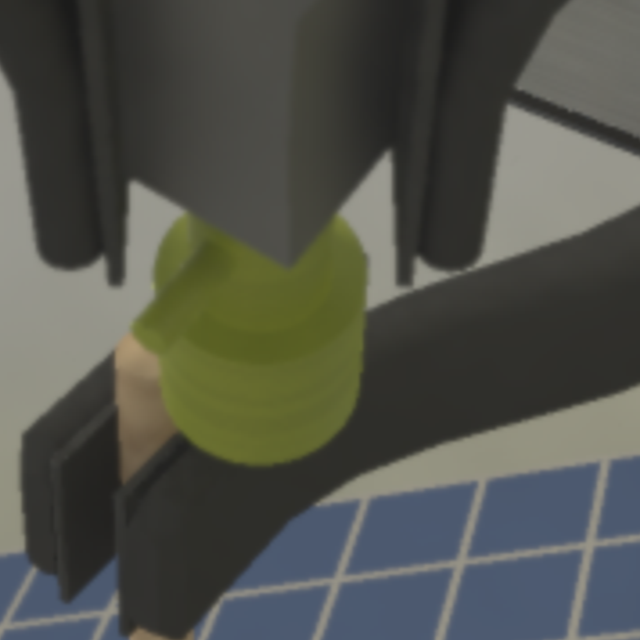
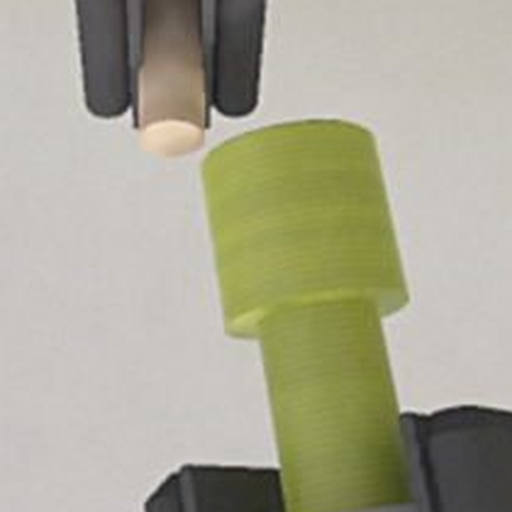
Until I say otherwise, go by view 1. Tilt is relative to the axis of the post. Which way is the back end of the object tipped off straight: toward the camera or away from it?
The back end is tipped toward the camera.
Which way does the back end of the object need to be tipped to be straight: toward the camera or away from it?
The back end needs to be tipped away from the camera.
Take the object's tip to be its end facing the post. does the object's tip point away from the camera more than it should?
yes
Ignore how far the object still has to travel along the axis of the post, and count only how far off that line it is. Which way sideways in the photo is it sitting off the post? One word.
right
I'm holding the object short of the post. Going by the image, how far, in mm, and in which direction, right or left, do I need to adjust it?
8.5 mm, left
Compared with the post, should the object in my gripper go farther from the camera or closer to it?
It should go farther from the camera.
